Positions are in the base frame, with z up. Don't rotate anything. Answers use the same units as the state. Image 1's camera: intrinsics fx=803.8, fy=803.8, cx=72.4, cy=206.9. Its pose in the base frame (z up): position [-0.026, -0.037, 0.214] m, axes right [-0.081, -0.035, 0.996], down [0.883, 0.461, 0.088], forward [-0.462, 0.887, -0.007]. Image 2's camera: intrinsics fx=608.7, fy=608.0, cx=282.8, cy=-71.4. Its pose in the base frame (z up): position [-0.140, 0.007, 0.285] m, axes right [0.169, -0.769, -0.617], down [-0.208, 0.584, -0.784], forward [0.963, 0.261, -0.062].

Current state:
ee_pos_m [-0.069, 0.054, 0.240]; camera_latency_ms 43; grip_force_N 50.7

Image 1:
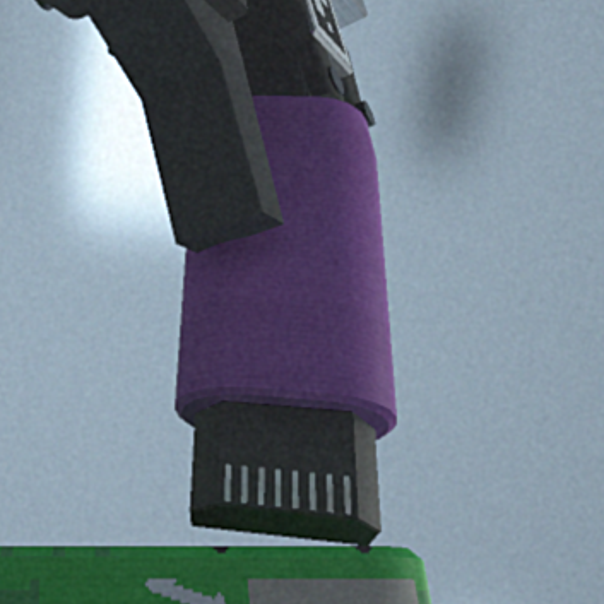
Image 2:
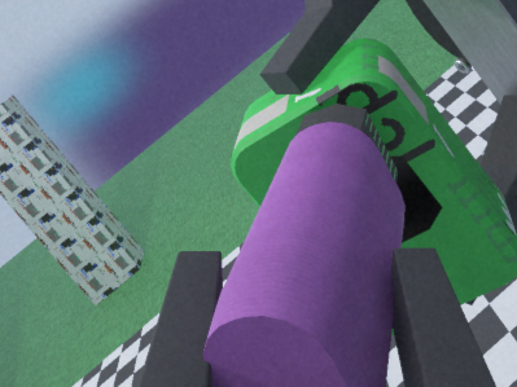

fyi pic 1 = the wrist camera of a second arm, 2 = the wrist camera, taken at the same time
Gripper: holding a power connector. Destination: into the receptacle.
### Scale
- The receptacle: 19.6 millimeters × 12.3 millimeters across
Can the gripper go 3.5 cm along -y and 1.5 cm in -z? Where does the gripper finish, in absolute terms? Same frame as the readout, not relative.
[-0.069, 0.019, 0.225]
